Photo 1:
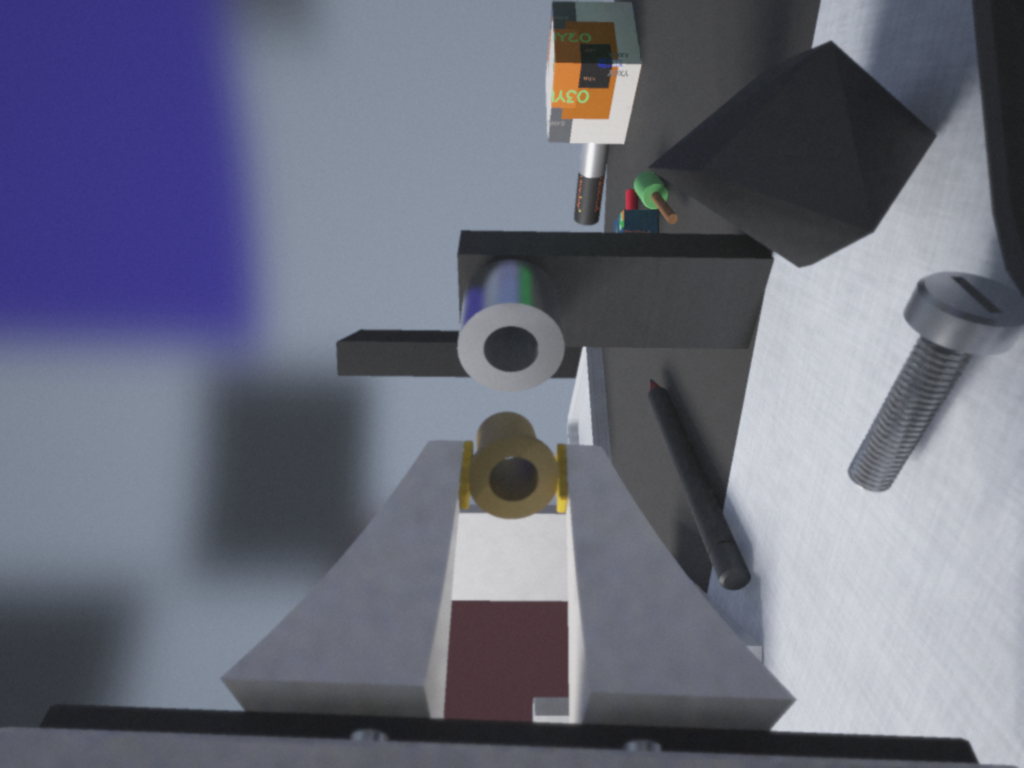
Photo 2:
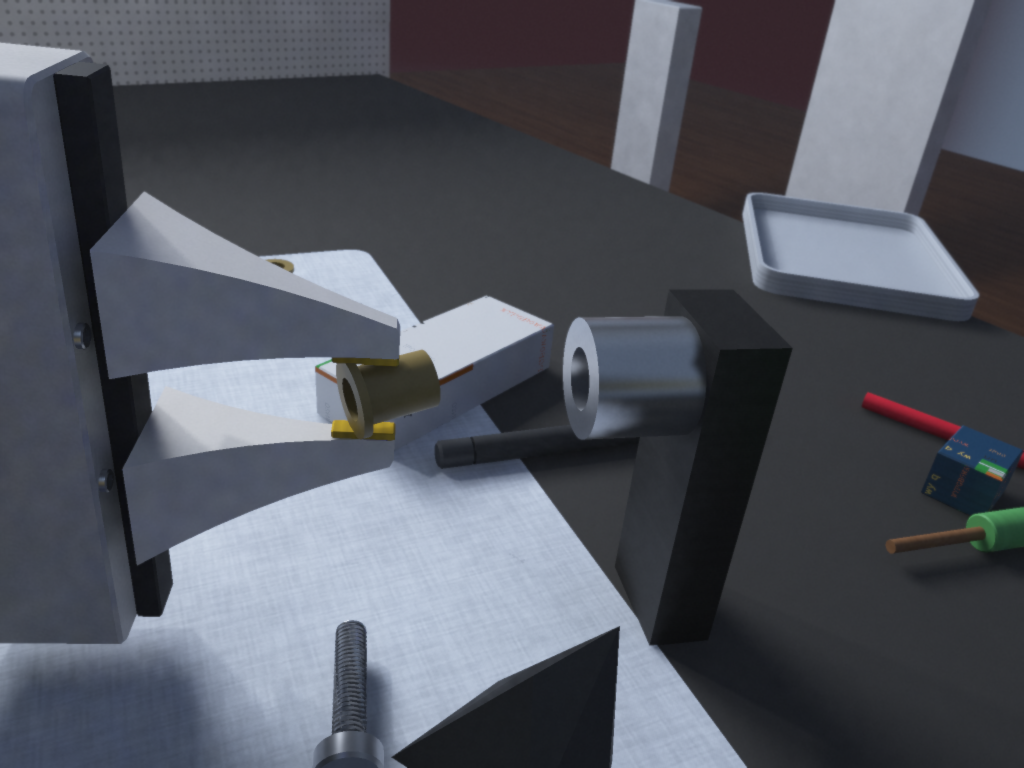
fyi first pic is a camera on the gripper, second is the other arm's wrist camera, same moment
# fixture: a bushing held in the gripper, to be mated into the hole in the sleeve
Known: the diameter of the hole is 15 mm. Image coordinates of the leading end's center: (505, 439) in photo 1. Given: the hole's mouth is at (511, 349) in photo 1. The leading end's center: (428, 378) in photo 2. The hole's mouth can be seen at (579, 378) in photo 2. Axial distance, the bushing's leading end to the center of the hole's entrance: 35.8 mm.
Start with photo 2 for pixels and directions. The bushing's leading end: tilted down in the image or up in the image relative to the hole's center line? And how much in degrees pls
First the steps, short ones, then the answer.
Leading end at (428, 378)
10 mm back along its center line: (386, 389)
If it were straight, that would be at (383, 379)
The difference has a component of 10.1 px down in the image
At about 4.51 px/mm, that's 10.1 / 4.51 = 2.2 mm
Its back end leans asin(2.2 / 10) = 13° that way, so its leading end points up in the image
Answer: up, 13 degrees

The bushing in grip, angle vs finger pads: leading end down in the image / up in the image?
up

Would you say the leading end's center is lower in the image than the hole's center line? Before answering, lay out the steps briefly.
Leading end at (428, 378), hole at (579, 378)
Gap along the axis ≈ 35.8 mm
Pushed straight in, it lands at (580, 374)
Its miss has a component of 4.7 px up in the image
Scale that way ≈ 4.25 px/mm
Offset = 4.7 / 4.25 = 1.1 mm
Answer: no

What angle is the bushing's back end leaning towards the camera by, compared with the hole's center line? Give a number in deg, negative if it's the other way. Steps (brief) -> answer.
If it were straight, the bushing would be seen about 84° from end-on
It's seen about 72° from end-on
Its back end leans 84 - 72 = 12° towards the camera, so its leading end points away from the camera
Answer: +12
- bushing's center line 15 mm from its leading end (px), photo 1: (512, 471)
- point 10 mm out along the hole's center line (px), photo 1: (511, 371)
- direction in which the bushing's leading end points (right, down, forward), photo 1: [-0.10, -0.33, 0.94]
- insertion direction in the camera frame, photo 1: [0.00, -0.60, 0.80]
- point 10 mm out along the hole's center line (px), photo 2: (538, 379)
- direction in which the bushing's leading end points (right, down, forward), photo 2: [0.88, -0.25, 0.40]
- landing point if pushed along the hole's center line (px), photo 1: (506, 349)
